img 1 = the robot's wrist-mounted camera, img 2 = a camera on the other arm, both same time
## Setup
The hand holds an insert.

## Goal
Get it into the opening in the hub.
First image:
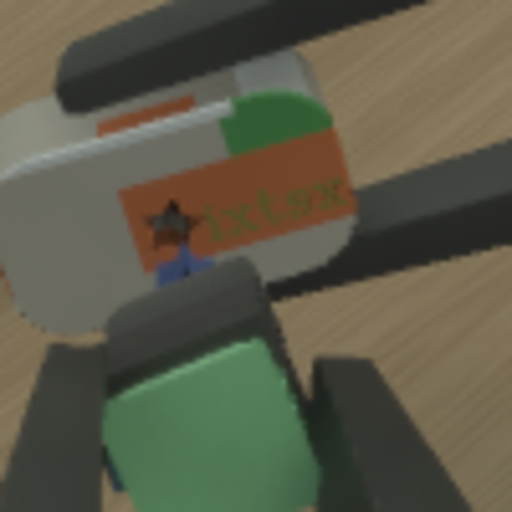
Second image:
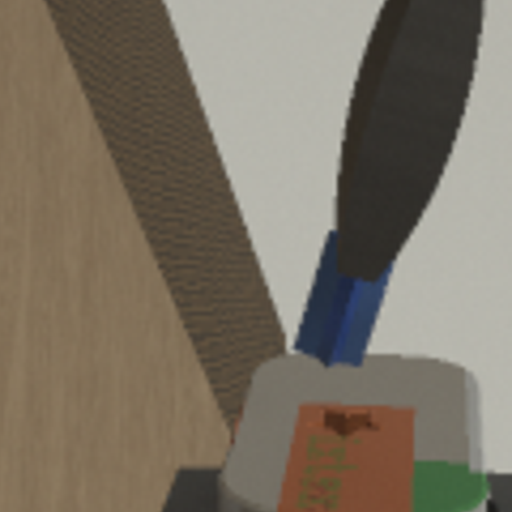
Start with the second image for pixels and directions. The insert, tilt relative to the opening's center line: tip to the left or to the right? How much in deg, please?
left, 15°
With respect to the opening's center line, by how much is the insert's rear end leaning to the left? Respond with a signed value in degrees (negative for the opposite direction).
-15
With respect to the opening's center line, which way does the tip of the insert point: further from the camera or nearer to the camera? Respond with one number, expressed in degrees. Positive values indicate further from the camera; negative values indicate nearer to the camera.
2
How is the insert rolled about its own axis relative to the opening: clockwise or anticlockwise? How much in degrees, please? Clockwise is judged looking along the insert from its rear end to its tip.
anticlockwise, 7°
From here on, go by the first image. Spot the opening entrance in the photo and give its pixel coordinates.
[172, 228]
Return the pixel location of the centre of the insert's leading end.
[186, 271]
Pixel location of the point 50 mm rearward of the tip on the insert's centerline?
[205, 407]
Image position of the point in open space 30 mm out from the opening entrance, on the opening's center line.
[195, 363]
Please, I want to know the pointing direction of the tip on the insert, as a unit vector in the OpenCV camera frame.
[-0.02, -0.22, 0.97]
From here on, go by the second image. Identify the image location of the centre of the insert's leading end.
[326, 354]
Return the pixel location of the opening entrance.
[345, 421]
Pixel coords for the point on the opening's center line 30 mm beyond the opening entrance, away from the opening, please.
[354, 116]
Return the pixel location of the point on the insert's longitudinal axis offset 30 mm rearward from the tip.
[420, 53]
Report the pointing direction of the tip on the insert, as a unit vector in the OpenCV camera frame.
[-0.28, 0.88, 0.39]
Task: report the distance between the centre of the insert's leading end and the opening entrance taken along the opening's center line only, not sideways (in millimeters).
7.1 mm
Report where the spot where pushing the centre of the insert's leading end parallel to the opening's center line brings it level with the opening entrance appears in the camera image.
[324, 422]
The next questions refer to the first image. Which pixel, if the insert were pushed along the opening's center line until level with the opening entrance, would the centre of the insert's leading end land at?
[180, 242]
